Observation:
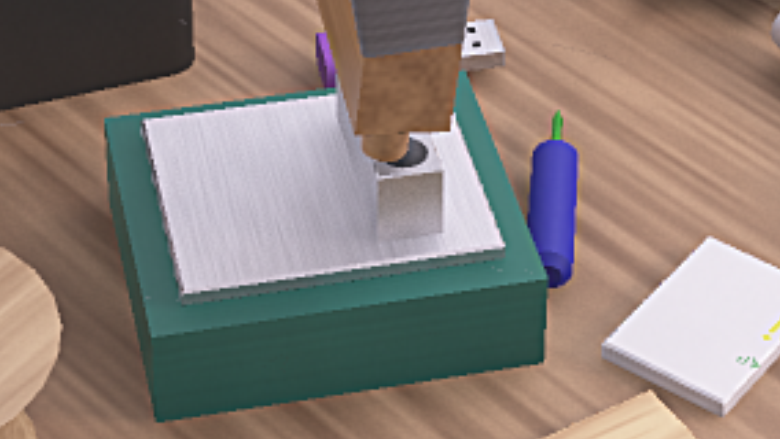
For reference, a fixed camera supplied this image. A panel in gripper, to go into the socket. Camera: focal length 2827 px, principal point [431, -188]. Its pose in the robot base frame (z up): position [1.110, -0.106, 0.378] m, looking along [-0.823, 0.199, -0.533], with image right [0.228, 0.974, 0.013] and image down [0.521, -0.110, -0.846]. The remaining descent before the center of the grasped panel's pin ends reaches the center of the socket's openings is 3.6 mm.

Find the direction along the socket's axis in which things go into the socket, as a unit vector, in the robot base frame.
[0.00, 0.00, -1.00]
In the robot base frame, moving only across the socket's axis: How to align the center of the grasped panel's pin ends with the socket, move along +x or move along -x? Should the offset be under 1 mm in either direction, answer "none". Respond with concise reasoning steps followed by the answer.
Move right ≈ 3.4 mm, along [0.21, 0.98, 0.00]
Move farther from the camera ≈ 3.0 mm, along [-0.98, 0.21, 0.00]
x: 3.4 × 0.21 + 3.0 × -0.98 = -2.2 mm
So: -x
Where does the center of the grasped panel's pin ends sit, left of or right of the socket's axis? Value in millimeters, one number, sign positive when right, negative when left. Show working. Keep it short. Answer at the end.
Lower end at [370, 104], socket at [388, 109]
Gap along the axis ≈ 3.6 mm
Pushed straight in, it lands at [370, 119]
Its miss has a component of 17.8 px left
Scale that way ≈ 5.23 px/mm
Offset = 17.8 / 5.23 = 3.4 mm
So: -3.4
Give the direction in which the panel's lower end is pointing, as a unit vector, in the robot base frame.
[-0.02, -0.10, -0.99]
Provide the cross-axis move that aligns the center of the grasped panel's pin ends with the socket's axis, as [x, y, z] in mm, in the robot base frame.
[-2.2, 4.0, 0.0]
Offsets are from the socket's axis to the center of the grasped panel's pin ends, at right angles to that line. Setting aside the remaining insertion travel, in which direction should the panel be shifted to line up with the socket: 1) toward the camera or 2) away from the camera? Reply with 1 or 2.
2
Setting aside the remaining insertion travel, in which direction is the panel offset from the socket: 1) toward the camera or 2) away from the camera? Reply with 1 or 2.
1
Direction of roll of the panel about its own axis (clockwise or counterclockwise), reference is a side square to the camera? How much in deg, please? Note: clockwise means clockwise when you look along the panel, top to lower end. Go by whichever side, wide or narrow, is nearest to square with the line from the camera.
15 deg counterclockwise
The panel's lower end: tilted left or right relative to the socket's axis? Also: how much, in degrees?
6 deg left
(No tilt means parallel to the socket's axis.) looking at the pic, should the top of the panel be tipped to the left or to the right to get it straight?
left
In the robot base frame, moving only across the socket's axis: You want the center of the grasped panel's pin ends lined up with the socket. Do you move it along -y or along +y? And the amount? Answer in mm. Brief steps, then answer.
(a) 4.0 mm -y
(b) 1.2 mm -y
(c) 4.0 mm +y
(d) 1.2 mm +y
Move right ≈ 3.4 mm, along [0.21, 0.98, 0.00]
Move farther from the camera ≈ 3.0 mm, along [-0.98, 0.21, 0.00]
y: 3.4 × 0.98 + 3.0 × 0.21 = 4.0 mm
So: c
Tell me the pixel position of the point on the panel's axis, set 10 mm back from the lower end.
[376, 62]
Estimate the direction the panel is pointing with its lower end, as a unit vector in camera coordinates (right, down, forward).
[-0.11, 0.84, 0.53]
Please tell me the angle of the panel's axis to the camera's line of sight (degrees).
52
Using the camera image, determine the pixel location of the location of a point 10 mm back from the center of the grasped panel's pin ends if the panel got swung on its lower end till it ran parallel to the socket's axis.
[370, 62]
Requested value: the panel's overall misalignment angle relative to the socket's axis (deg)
6
